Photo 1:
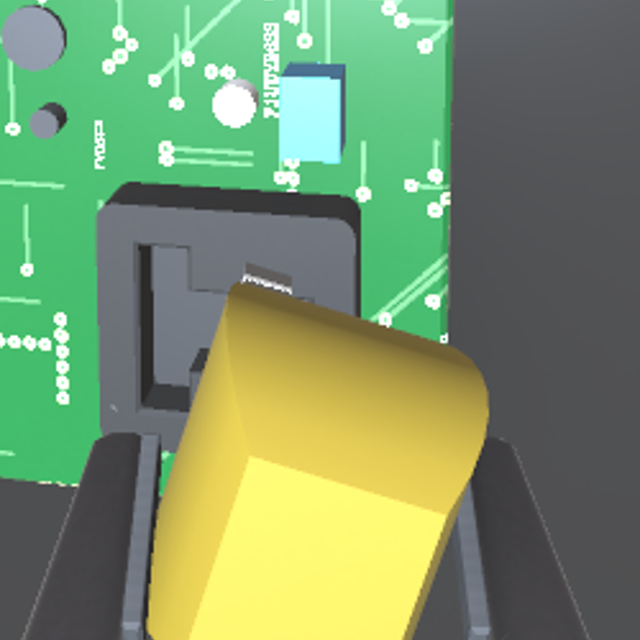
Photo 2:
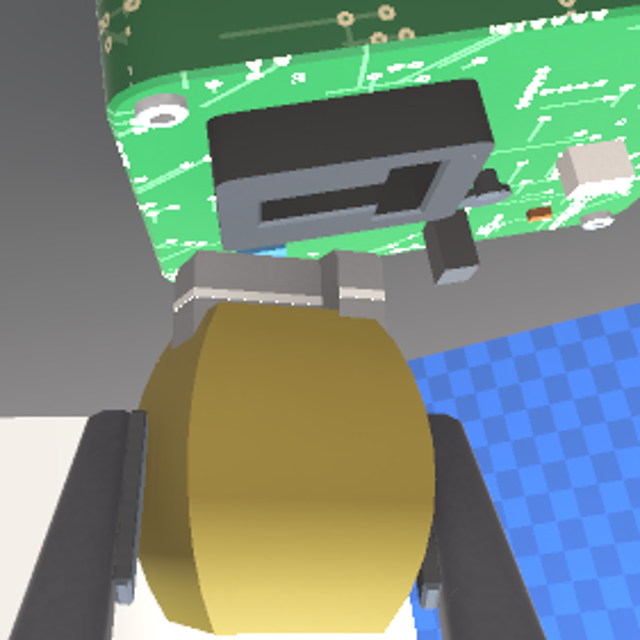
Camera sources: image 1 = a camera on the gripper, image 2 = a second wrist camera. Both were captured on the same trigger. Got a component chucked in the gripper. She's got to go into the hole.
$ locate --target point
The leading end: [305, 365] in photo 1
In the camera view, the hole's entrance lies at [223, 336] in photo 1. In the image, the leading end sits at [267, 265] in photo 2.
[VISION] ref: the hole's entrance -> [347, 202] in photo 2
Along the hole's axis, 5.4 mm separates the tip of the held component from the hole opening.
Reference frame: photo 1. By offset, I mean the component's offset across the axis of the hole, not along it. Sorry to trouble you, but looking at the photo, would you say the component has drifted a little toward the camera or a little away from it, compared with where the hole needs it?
toward
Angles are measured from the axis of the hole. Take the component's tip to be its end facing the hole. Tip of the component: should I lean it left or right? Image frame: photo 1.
Right.
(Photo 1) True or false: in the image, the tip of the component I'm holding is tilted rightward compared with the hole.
False
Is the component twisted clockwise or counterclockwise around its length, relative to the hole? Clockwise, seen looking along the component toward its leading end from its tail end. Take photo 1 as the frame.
clockwise
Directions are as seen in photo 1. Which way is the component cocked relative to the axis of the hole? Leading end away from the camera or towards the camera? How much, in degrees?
away, 2.9°
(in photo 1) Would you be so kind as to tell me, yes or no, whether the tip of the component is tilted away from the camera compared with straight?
Yes
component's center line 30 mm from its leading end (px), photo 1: [312, 561]
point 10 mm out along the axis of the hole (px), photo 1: [202, 383]
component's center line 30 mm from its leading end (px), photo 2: [269, 589]
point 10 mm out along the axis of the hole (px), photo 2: [366, 293]
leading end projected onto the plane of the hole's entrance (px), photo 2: [260, 216]
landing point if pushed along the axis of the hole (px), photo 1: [312, 340]
